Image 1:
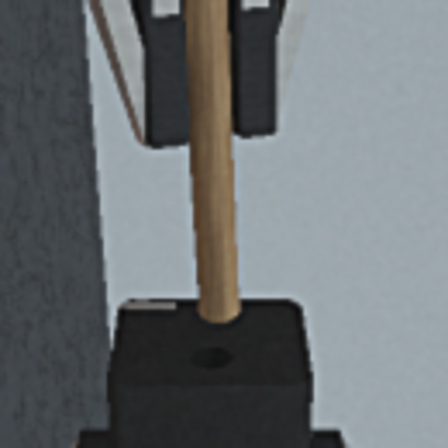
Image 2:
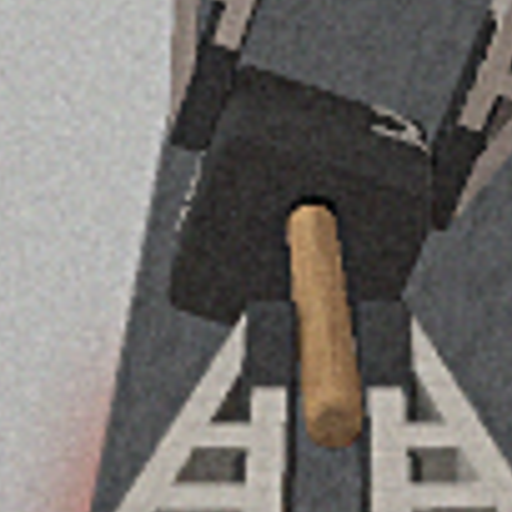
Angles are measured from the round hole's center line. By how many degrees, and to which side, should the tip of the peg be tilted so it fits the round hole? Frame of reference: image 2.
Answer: 3° to the right

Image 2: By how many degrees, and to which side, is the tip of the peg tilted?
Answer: 3° to the left

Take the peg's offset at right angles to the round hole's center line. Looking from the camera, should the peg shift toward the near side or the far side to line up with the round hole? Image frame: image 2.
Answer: Far side

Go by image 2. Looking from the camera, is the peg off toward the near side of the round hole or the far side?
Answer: Near side

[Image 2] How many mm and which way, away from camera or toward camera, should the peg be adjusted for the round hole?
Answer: 2.7 mm away from the camera.
